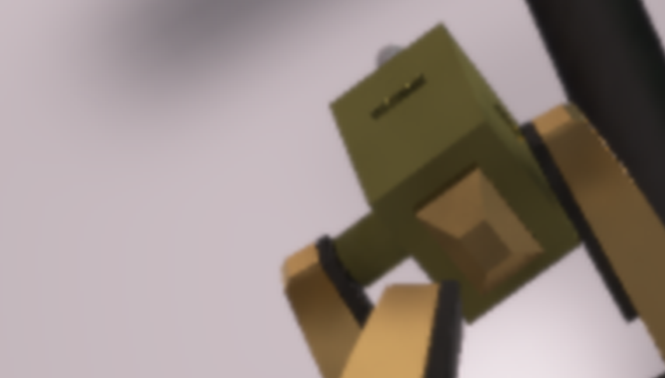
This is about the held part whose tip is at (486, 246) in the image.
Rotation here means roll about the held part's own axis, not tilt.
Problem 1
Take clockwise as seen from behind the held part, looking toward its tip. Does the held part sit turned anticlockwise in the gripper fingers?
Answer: no
